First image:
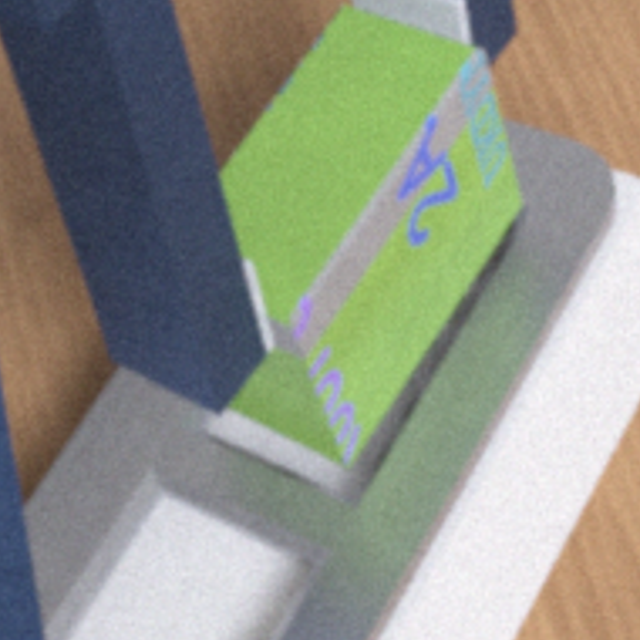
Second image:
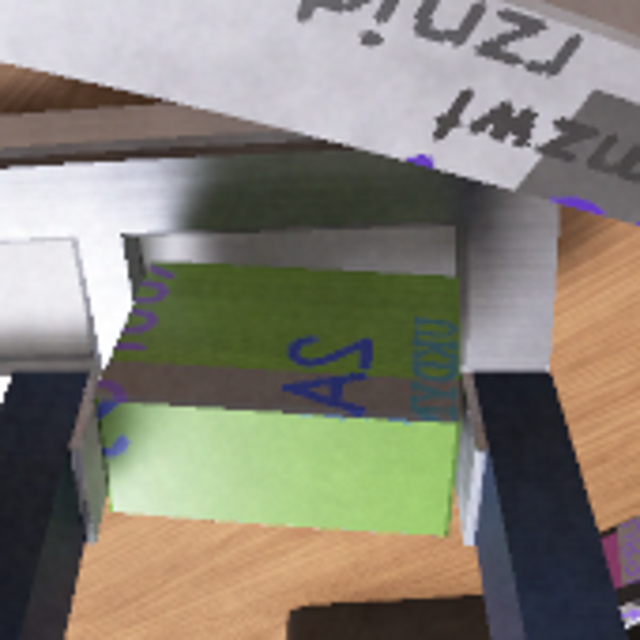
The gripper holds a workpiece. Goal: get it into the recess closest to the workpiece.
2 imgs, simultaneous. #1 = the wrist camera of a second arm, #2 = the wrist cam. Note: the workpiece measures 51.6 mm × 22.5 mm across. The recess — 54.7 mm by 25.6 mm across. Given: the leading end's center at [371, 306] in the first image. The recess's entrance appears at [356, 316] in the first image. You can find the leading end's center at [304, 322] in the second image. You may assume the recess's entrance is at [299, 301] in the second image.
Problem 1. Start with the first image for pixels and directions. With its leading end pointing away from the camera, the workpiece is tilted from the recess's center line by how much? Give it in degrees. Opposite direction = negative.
1
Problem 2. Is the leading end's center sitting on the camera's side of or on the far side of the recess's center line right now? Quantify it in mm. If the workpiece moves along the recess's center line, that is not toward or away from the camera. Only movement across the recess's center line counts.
1 mm to the camera's side
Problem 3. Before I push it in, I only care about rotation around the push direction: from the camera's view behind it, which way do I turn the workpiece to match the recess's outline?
Counterclockwise
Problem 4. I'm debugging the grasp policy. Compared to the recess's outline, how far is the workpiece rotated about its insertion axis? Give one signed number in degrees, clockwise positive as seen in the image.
4°
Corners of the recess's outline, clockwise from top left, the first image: [362, 162], [514, 214], [350, 491], [195, 420]
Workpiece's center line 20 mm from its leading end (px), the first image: [345, 232]
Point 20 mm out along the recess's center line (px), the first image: [337, 239]
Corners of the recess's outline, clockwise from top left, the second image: [133, 243], [457, 232], [456, 357], [154, 365]
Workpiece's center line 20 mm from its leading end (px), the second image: [290, 390]
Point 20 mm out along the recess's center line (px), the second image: [292, 369]
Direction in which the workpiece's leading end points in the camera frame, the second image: [0.11, -0.55, 0.83]
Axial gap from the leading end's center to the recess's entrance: 3 mm
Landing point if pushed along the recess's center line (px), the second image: [304, 312]
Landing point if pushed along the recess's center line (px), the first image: [373, 318]
